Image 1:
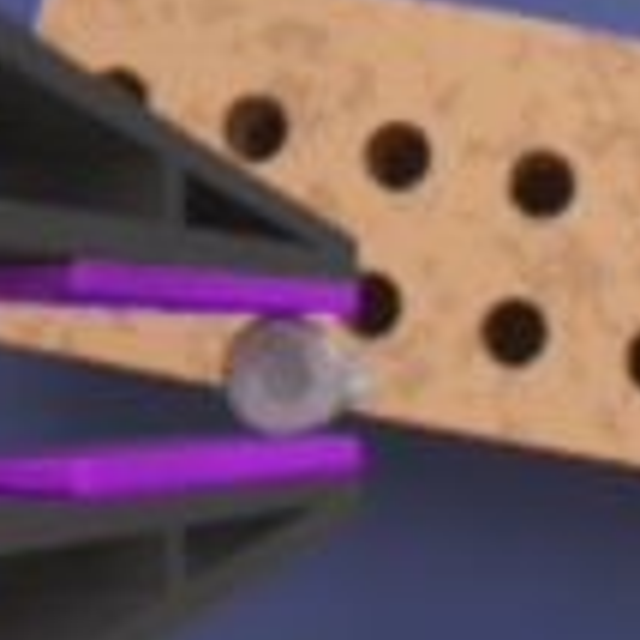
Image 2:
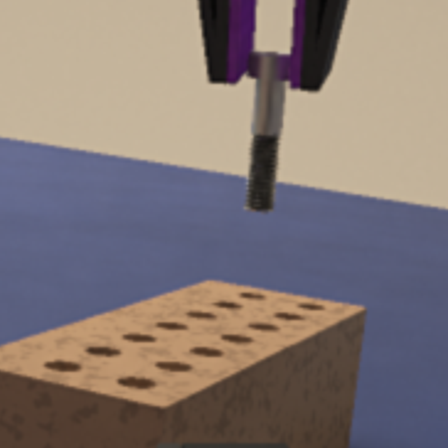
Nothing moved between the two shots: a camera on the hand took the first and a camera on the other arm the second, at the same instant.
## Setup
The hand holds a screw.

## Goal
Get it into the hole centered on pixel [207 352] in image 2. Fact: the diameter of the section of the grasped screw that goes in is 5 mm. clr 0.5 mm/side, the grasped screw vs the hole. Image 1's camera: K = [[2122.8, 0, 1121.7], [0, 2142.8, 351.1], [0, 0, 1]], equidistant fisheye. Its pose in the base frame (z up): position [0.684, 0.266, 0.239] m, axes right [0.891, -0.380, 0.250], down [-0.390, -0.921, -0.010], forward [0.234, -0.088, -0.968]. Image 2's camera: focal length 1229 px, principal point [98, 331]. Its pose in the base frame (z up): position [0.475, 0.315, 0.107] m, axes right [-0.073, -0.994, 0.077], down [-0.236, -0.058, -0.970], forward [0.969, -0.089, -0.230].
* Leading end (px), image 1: [338, 377]
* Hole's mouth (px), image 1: [368, 305]
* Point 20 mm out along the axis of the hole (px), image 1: [341, 296]
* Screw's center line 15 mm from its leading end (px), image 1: [304, 376]
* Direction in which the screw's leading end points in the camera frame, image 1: [-0.22, 0.02, 0.98]
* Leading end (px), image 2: [258, 209]
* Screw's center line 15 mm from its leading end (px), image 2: [268, 114]
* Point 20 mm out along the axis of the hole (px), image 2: [219, 232]
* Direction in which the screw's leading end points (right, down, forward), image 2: [-0.06, 0.96, 0.26]
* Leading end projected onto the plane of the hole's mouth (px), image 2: [243, 357]
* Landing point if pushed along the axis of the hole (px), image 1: [371, 376]
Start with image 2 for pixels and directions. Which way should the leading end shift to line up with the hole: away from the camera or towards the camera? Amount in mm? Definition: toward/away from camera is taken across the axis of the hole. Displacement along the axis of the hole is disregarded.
0.9 mm away
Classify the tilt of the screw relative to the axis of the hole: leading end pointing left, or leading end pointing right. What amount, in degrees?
0.7° right
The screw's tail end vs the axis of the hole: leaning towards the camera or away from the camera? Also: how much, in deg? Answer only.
1.9° towards
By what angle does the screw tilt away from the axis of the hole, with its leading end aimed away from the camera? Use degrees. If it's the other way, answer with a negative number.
+1.9
